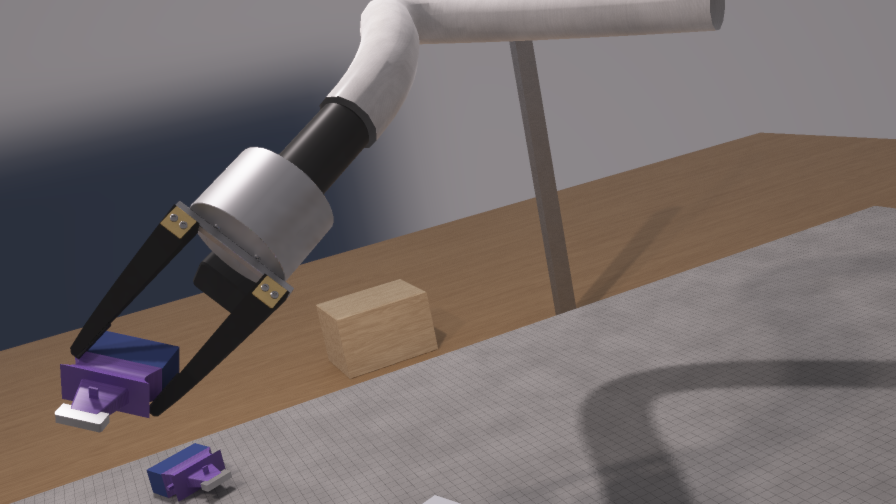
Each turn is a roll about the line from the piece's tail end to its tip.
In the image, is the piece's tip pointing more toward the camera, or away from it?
Toward
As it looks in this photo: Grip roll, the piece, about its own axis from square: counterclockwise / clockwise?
Counterclockwise
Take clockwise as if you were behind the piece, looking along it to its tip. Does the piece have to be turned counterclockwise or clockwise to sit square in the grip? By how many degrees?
Counterclockwise, 26.2°
